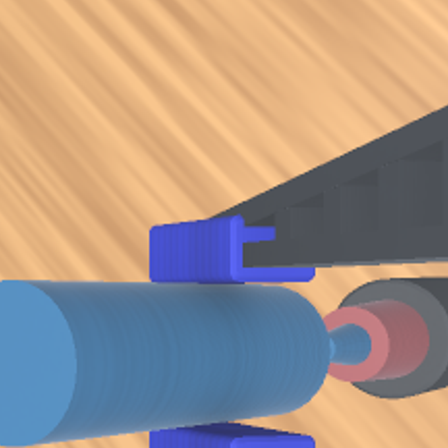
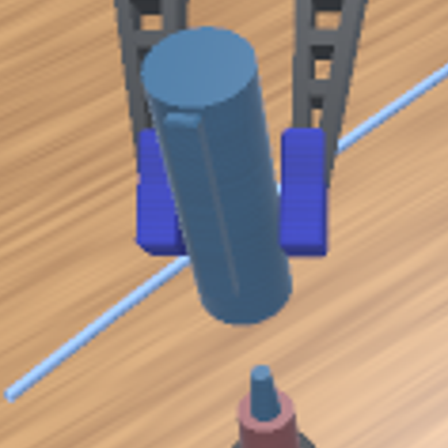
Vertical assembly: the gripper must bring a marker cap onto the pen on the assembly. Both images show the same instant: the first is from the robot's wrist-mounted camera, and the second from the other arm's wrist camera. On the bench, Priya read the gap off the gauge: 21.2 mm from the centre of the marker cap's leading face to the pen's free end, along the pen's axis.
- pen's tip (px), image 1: (322, 348)
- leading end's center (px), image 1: (269, 350)
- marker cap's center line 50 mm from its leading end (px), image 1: (17, 362)
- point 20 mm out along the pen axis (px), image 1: (264, 356)
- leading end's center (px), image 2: (245, 289)
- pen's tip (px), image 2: (260, 372)
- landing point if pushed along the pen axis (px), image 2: (256, 367)
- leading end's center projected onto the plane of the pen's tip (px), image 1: (330, 341)
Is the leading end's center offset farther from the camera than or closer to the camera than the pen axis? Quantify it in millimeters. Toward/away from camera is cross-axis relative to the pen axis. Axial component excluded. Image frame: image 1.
closer, 1.3 mm
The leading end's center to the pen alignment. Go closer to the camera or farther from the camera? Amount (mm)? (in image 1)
farther, 1.3 mm
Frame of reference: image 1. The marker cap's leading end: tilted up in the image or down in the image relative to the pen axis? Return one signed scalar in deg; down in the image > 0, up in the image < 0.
2.4
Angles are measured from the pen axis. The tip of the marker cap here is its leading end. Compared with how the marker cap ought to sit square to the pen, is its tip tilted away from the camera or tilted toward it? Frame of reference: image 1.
Toward it
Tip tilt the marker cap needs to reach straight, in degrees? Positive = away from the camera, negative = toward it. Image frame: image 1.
+5.6°
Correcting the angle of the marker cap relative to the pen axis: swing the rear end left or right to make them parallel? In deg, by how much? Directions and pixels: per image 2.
right, 2.7°
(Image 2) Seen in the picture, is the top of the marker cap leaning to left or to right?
left
